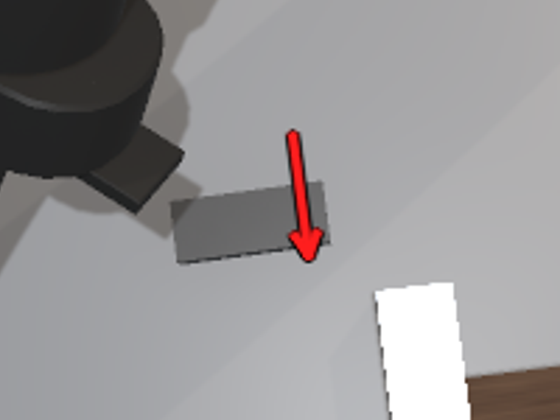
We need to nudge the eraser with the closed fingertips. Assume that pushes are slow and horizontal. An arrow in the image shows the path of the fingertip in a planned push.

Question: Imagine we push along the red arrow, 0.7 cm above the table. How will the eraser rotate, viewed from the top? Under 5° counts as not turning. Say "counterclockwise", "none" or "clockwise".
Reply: clockwise

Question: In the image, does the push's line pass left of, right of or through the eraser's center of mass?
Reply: Right of it

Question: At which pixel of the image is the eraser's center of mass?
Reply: [251, 223]

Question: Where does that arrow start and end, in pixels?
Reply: From [292, 135] to [308, 256]
